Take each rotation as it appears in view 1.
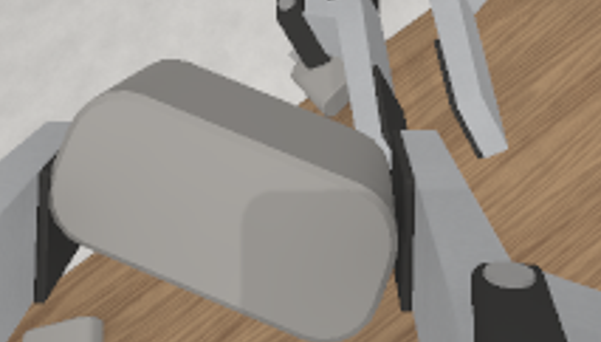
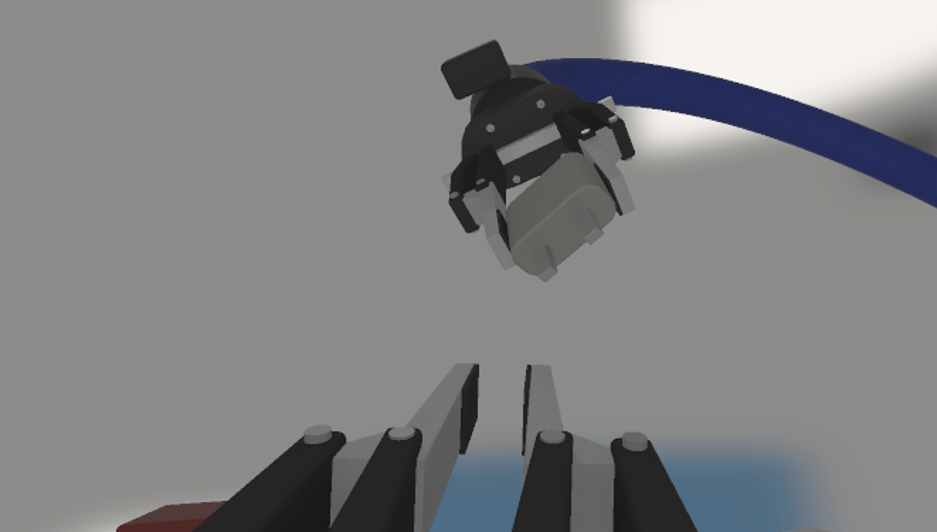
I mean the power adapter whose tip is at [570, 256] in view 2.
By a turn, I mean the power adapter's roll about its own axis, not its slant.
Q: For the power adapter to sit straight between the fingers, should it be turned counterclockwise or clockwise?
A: Counterclockwise
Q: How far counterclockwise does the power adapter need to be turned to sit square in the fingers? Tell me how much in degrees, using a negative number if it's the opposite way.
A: +20
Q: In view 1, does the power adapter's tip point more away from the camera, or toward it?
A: Away
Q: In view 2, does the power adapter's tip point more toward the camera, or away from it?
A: Toward
